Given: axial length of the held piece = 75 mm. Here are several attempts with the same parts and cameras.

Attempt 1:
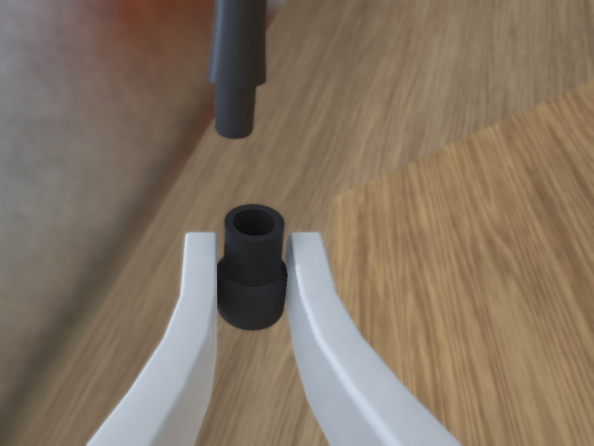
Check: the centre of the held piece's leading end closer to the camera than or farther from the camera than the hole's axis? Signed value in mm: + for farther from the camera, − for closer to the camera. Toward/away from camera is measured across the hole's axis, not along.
6.0
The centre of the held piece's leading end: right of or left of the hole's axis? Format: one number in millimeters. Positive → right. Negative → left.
-4.6
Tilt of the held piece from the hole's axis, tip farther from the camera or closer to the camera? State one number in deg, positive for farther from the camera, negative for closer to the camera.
-3.5
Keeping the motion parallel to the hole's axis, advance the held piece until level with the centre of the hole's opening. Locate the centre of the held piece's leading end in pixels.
(232, 202)
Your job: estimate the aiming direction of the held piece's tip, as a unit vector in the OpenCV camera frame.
[-0.04, 0.88, 0.47]

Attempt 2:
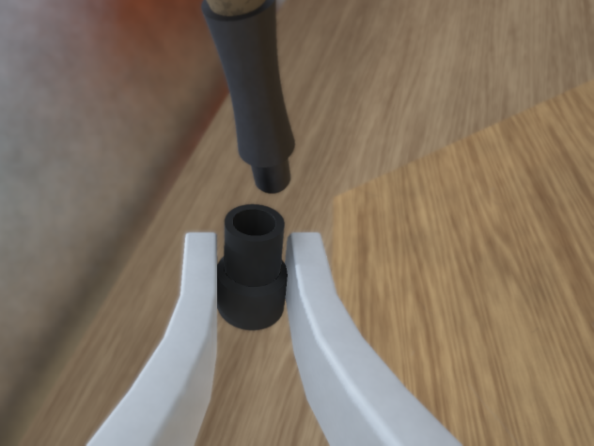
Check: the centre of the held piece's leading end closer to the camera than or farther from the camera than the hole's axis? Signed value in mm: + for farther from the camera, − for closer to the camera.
6.6
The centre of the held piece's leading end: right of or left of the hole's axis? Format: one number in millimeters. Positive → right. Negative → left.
3.2
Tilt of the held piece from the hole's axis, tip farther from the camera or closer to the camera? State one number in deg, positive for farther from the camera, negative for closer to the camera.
18.0
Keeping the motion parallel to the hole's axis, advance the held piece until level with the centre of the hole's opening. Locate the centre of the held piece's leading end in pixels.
(271, 203)
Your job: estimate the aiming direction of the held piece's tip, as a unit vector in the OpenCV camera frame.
[0.20, 0.65, 0.73]

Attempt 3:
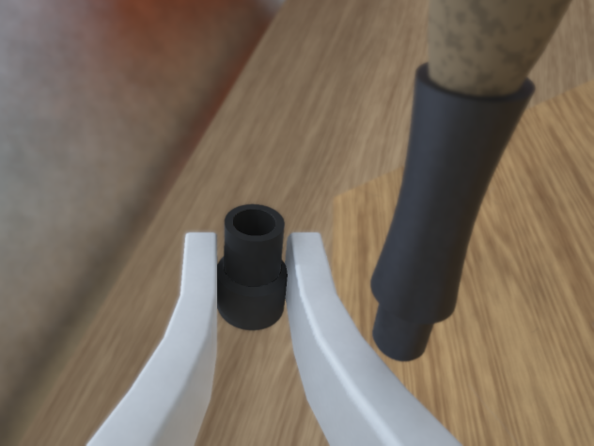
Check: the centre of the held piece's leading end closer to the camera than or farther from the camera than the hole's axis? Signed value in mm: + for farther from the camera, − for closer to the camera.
-23.1
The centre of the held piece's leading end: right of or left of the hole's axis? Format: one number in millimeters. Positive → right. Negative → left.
25.7
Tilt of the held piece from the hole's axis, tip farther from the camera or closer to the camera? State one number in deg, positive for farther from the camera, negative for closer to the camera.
1.9
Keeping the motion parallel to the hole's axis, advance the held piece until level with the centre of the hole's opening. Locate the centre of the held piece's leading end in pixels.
(396, 345)
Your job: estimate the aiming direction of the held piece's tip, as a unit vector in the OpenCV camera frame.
[0.02, 0.84, 0.54]

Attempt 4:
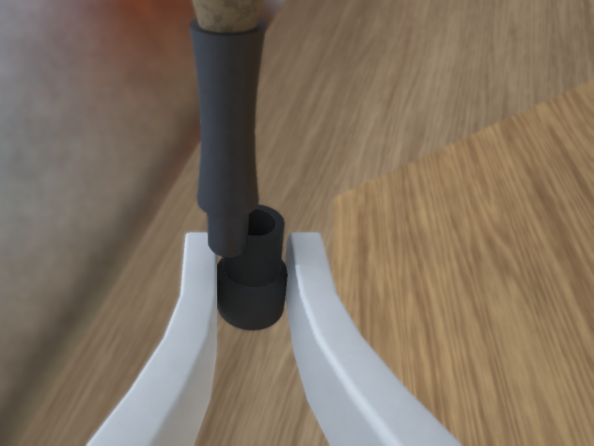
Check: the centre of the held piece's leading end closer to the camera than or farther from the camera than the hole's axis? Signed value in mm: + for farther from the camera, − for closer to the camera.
-7.6
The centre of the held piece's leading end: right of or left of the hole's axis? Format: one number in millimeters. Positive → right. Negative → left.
-4.9
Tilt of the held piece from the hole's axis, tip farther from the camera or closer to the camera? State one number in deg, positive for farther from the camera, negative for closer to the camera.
1.1
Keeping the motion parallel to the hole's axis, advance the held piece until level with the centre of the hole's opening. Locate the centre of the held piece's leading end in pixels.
(227, 246)
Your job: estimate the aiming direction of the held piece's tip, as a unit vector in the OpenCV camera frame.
[0.01, 0.85, 0.53]

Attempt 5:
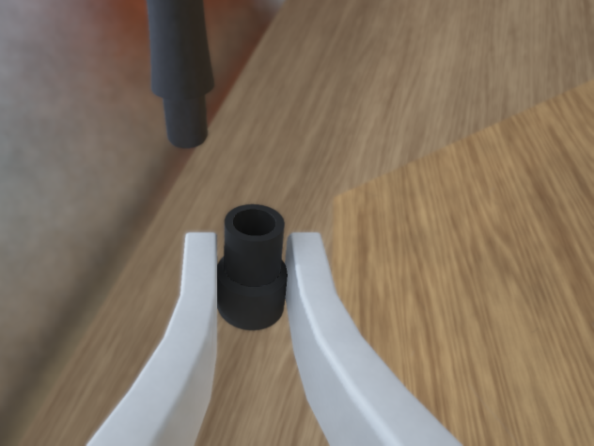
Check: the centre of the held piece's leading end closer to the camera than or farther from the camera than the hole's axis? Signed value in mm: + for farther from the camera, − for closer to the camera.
1.3
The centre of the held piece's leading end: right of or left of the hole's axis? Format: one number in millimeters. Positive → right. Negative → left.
-12.6
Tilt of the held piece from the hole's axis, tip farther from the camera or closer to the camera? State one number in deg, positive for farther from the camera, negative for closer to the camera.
3.6
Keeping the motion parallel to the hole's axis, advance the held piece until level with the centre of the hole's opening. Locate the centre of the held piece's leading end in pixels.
(190, 217)
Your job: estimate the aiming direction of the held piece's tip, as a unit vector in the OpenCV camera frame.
[0.04, 0.82, 0.57]

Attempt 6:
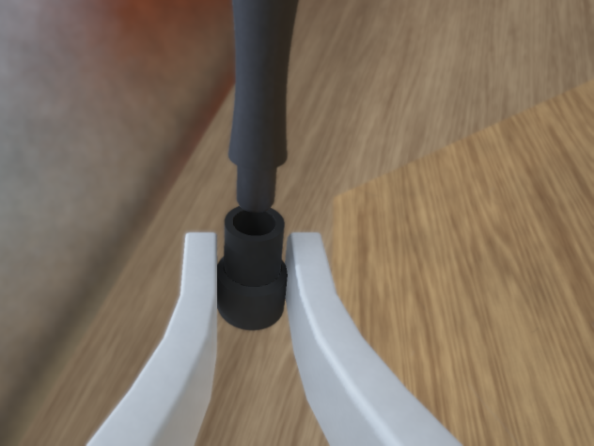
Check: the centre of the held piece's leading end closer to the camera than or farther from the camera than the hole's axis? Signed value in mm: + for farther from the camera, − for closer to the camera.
0.0
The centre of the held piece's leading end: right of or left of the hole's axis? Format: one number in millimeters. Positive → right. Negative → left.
0.0
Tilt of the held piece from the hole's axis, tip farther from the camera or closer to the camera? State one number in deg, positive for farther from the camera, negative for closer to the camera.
0.0
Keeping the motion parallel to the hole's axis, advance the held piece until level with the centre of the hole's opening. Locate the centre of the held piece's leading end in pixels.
(254, 221)
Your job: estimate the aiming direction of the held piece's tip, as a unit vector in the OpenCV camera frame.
[0.00, 0.86, 0.52]

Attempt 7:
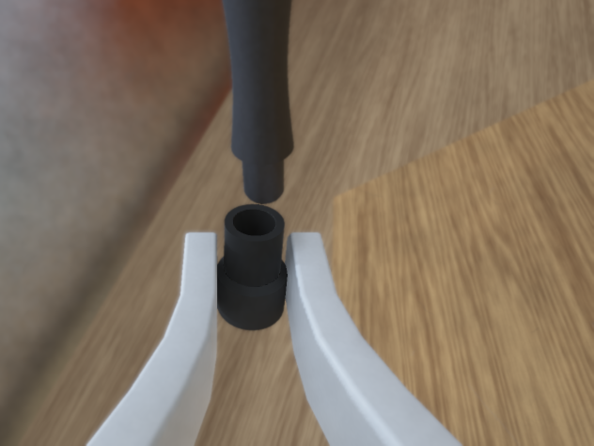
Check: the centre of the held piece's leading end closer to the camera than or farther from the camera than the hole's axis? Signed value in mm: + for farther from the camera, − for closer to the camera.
-2.1
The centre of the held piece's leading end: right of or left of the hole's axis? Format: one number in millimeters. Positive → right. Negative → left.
1.5
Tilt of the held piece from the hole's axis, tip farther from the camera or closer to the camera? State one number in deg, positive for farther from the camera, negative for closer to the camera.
7.2
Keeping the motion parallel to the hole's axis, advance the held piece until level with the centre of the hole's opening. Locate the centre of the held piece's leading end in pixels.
(261, 228)
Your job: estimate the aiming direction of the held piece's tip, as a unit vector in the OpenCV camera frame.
[0.08, 0.79, 0.61]

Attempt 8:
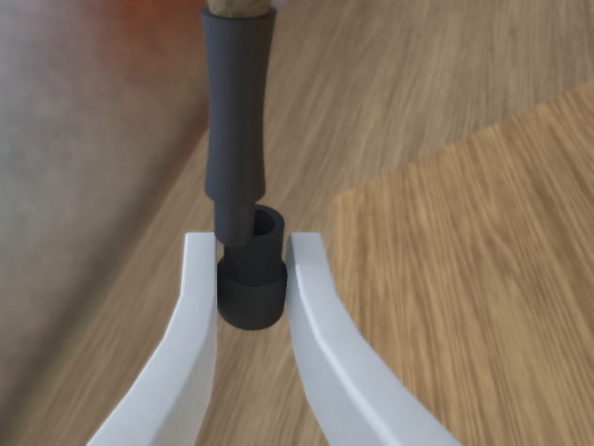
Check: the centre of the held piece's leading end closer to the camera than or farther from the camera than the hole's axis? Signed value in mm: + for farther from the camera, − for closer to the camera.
-6.4
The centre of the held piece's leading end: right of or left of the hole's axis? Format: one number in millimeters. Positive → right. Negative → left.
-3.8
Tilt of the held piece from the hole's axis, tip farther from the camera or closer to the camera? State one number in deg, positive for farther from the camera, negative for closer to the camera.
0.0
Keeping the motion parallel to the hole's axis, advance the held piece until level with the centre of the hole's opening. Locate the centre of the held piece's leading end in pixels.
(233, 242)
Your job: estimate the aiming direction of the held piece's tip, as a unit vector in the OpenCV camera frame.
[0.00, 0.86, 0.52]
